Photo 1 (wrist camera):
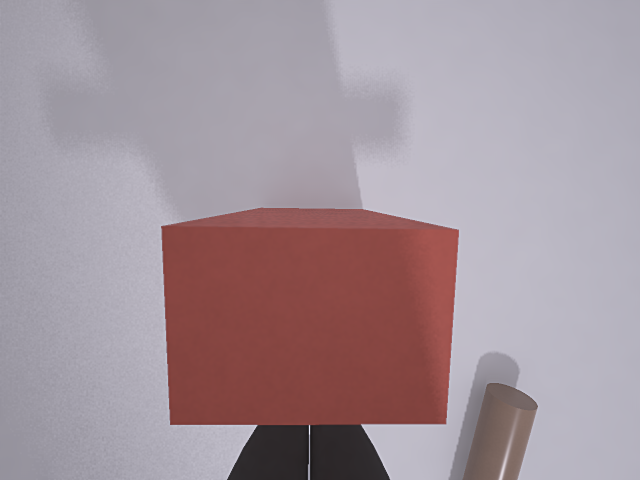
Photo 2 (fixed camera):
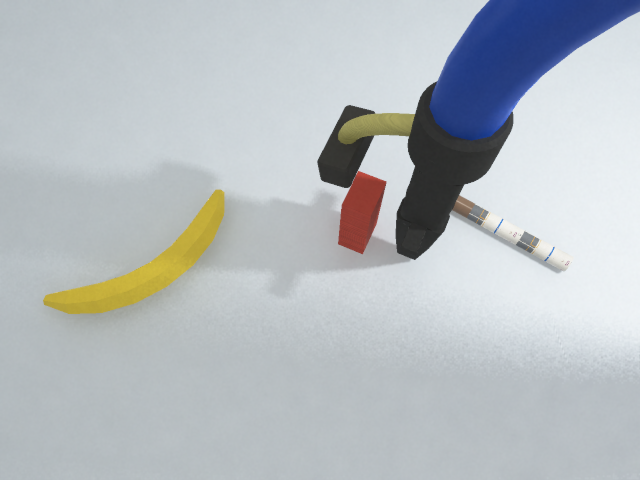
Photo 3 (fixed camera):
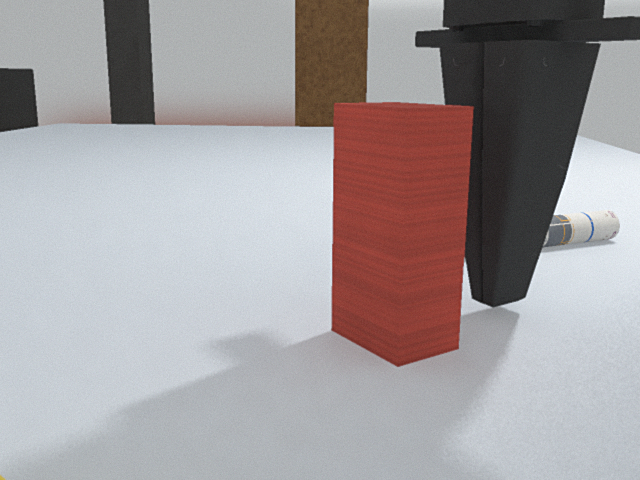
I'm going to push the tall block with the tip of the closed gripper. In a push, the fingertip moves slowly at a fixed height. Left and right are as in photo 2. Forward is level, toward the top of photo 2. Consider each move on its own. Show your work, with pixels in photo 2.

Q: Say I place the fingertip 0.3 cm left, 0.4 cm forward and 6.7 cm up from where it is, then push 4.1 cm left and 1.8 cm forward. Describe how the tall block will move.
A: Center of mass: [360, 215]
Path: [416, 214] to [366, 195]
The push is 7.1 cm up, and the edge of the base is 1.3 cm past the center of mass.
Tipping takes table friction over about 0.2, and most tables have more.
Answer: It starts to tip over.

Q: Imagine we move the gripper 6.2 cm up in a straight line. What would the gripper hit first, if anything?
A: Path of the gripper's tip: [407, 252] to [420, 221]
Height above the table: 0.4 cm to 6.6 cm
Nothing is in the way.
Answer: Nothing
